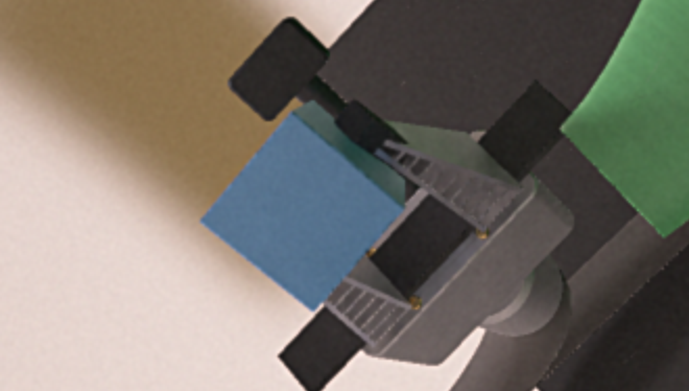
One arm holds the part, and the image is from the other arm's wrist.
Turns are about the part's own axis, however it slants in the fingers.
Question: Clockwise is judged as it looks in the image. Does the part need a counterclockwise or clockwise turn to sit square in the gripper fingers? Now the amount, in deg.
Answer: 1.7° clockwise
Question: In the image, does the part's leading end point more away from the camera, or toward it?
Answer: toward
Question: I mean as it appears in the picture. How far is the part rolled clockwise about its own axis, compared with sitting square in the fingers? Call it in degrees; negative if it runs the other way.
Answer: -1.7
